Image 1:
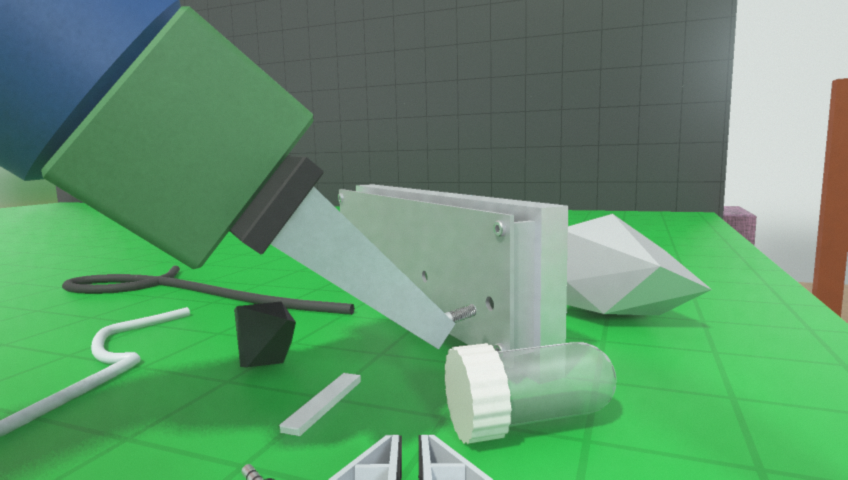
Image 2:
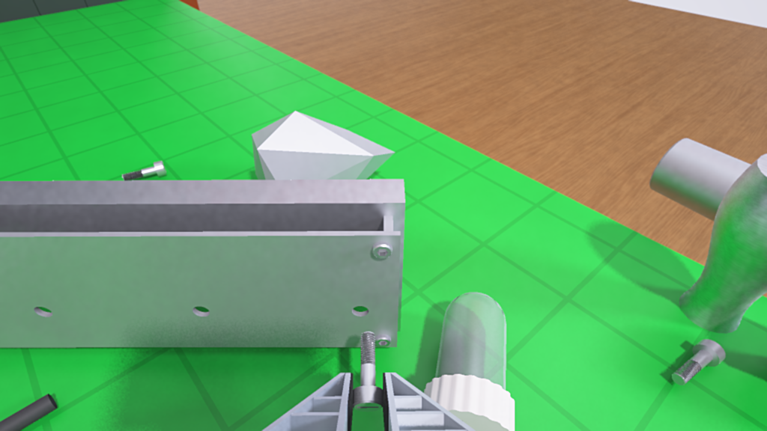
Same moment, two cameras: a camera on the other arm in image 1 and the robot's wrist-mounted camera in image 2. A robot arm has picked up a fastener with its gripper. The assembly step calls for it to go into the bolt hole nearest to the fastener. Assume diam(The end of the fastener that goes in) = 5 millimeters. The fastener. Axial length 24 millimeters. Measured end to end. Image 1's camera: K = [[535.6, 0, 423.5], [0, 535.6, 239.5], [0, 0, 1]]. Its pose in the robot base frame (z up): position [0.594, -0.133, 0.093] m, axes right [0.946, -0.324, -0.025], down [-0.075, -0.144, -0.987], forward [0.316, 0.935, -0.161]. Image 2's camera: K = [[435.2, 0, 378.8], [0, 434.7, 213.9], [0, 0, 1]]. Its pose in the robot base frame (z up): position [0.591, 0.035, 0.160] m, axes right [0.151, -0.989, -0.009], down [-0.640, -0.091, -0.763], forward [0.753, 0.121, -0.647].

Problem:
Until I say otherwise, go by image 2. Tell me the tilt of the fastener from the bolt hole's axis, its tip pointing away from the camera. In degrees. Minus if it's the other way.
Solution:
-8
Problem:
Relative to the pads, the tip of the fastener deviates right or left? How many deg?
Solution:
0 degrees
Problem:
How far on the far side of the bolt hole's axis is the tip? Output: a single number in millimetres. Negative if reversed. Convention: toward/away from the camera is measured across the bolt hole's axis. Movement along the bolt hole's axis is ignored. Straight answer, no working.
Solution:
0
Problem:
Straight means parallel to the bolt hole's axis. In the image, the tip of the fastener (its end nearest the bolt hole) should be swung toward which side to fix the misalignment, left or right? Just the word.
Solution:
right
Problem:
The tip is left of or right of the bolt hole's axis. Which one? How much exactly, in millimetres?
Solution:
right, 3 mm
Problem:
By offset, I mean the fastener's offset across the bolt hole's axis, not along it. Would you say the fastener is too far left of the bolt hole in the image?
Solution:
No
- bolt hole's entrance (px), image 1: (489, 303)
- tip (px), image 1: (473, 309)
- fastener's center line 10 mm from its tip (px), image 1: (452, 317)
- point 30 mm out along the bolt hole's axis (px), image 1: (424, 315)
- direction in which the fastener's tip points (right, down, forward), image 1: [0.87, -0.24, 0.44]
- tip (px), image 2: (368, 334)
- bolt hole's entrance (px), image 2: (360, 311)
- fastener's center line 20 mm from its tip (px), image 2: (367, 394)
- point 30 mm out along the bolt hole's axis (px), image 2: (356, 390)
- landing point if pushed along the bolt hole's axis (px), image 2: (368, 311)
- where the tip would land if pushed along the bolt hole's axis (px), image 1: (494, 305)
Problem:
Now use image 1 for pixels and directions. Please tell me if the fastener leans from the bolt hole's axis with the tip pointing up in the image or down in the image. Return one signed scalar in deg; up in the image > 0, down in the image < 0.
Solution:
+8
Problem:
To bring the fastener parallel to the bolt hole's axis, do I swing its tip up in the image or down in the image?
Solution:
down
